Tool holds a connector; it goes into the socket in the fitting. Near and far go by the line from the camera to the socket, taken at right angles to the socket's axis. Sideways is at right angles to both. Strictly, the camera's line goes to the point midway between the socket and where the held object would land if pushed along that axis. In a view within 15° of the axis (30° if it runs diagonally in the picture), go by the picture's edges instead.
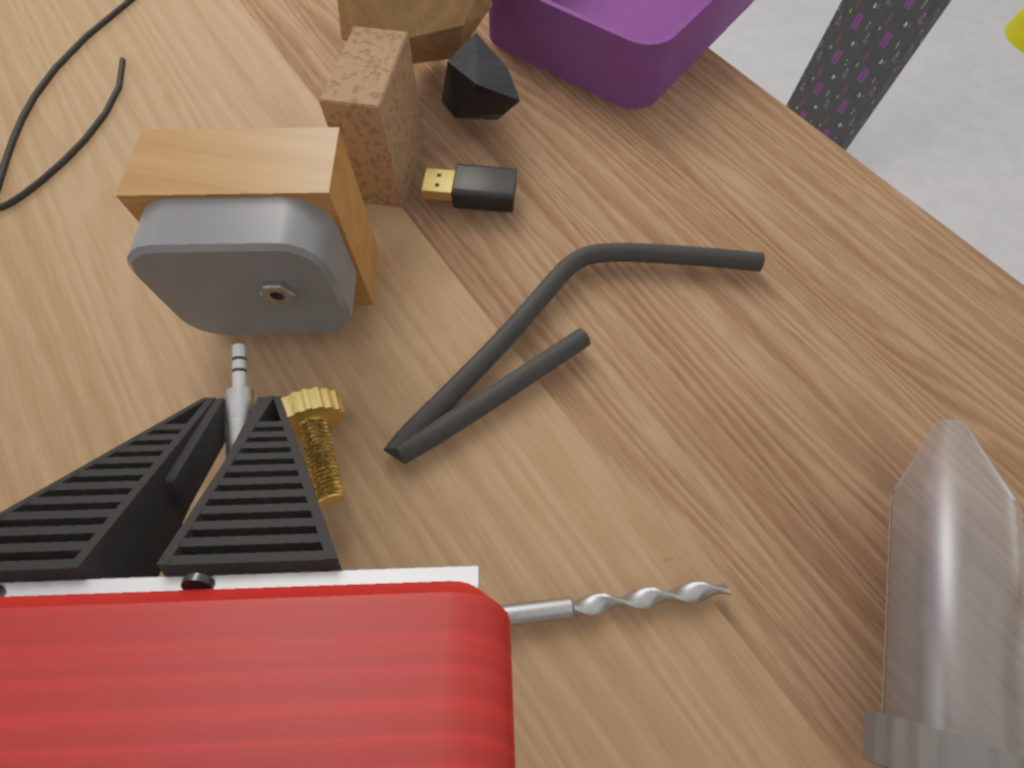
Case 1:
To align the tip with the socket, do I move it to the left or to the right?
Right
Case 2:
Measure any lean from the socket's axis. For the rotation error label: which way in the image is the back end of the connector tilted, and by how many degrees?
Right, 11°
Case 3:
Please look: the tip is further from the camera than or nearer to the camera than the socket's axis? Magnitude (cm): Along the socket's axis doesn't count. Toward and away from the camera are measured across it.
Further, 0.80 cm
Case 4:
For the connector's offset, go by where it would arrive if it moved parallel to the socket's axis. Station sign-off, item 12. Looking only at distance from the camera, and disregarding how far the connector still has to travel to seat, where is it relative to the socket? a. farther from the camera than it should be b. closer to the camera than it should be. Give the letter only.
a
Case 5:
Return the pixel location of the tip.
(239, 345)
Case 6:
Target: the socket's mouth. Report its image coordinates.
(277, 296)
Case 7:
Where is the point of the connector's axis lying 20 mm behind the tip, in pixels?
(240, 412)
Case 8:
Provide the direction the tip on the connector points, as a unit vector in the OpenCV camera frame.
[-0.20, -0.91, 0.35]
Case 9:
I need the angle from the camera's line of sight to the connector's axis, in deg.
62°
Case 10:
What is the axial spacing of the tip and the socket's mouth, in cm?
1.34 cm
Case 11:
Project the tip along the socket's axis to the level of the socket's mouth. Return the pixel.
(248, 304)
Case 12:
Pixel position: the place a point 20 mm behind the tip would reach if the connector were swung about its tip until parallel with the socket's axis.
(224, 411)
